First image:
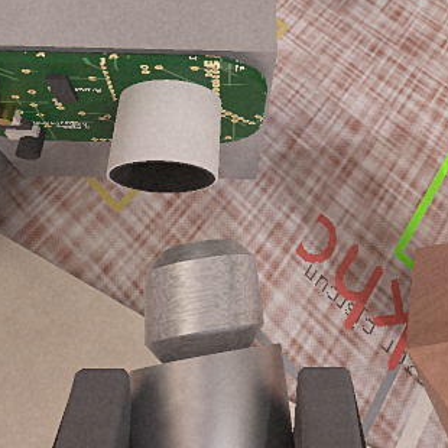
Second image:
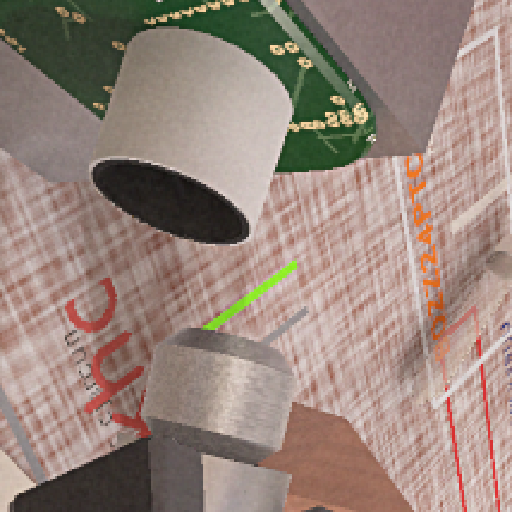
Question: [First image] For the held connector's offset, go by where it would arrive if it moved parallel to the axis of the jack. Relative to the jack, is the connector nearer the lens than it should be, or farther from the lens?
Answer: Nearer
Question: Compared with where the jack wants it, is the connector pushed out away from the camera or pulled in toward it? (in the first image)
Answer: Pulled in
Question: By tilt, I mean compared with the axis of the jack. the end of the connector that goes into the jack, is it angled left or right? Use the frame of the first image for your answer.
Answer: left
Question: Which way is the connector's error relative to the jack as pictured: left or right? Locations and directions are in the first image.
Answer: Right
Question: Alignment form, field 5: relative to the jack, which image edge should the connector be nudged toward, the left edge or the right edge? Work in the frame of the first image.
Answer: Left edge
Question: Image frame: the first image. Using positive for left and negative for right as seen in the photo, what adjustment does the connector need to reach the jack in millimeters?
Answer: +7.6 mm
